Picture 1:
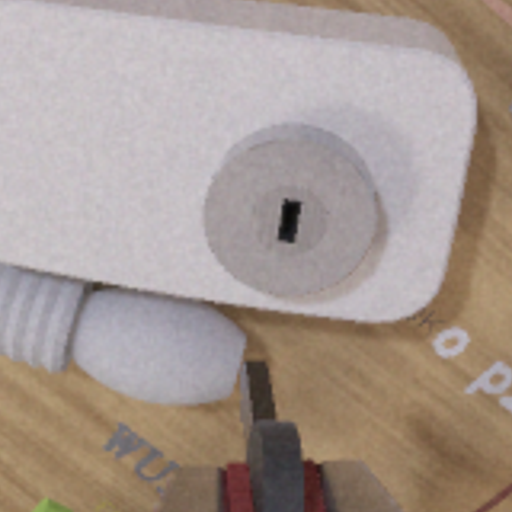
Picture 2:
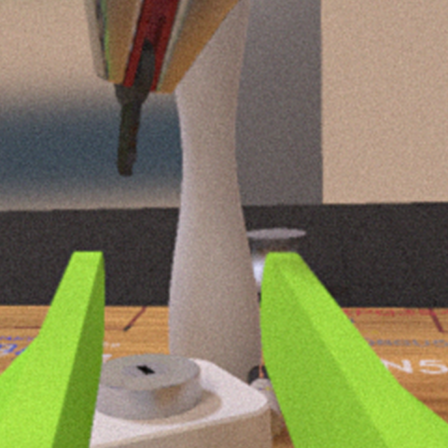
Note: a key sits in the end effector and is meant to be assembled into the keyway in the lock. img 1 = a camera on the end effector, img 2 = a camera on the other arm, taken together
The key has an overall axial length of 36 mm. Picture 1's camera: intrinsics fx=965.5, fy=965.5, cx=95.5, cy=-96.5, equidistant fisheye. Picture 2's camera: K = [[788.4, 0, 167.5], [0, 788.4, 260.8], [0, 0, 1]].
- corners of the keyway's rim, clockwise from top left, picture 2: [134, 366], [145, 365], [156, 373], [145, 375]
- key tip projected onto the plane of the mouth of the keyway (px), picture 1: [280, 206]
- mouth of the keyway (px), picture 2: [145, 369]
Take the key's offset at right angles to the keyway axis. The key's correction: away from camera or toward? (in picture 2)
Toward the camera.
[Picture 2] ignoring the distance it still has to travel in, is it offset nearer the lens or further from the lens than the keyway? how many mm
further from the lens, 1.8 mm
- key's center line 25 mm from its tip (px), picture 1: [268, 495]
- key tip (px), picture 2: [125, 176]
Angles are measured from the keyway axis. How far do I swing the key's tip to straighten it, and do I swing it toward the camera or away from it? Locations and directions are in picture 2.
7°, away from the camera
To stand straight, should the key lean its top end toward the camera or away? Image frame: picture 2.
toward
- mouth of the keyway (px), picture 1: [289, 221]
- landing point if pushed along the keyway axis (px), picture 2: [135, 368]
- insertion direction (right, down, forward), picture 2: [0.04, 0.98, 0.18]
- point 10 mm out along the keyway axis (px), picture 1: [285, 245]
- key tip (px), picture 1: [251, 373]
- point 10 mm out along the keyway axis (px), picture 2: [143, 334]
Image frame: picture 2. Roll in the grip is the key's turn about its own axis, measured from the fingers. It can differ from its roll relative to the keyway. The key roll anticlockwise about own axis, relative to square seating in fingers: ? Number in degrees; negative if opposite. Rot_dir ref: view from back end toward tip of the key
-1
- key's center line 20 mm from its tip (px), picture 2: [131, 100]
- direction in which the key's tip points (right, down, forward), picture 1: [0.08, -0.05, 1.00]
